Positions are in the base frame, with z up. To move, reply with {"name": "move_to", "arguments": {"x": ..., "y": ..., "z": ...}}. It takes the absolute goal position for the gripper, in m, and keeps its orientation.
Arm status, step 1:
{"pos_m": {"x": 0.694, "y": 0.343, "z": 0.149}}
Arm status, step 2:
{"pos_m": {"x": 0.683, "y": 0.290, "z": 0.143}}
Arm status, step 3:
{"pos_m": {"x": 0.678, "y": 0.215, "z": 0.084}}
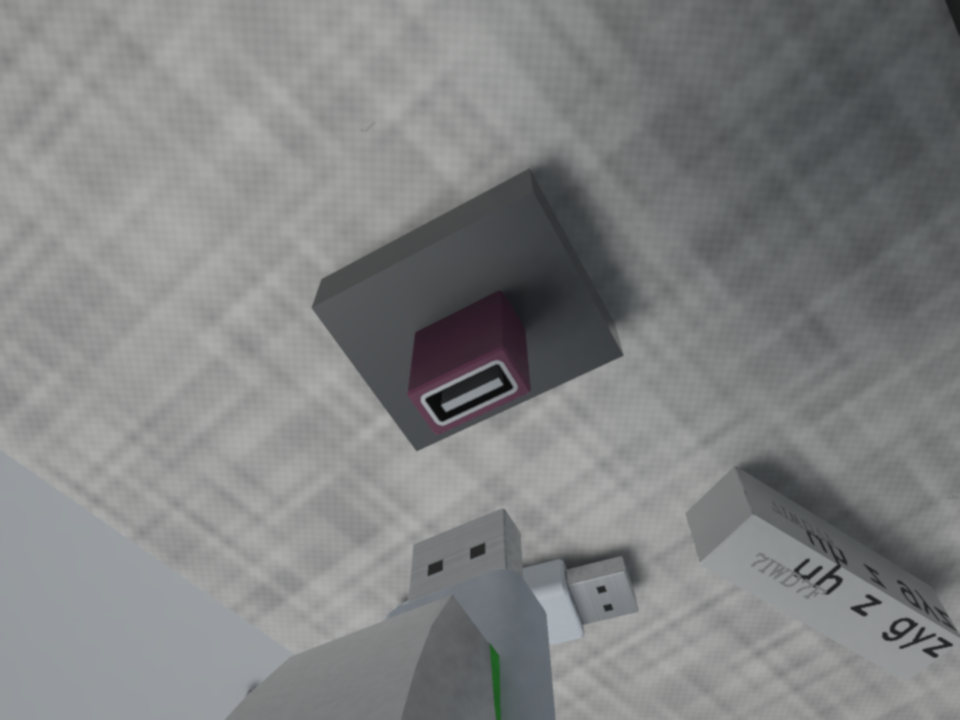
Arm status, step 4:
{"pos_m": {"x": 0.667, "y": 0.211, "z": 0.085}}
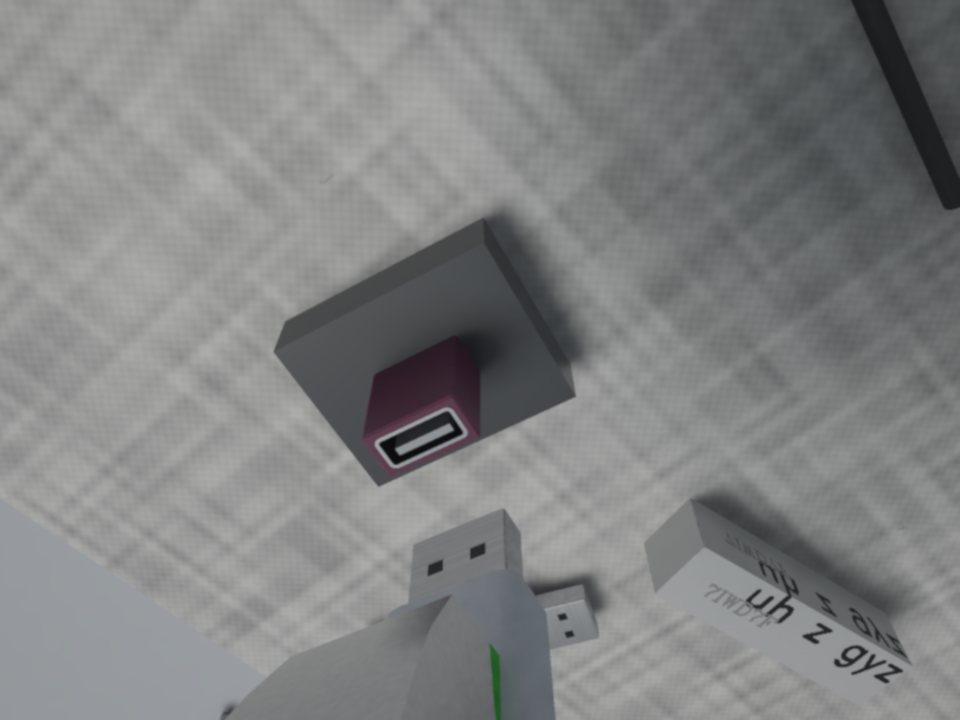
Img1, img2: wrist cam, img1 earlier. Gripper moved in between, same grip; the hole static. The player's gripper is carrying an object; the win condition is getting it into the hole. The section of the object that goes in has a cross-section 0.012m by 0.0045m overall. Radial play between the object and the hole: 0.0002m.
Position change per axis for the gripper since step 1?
{"x": -0.027, "y": -0.132, "z": -0.064}
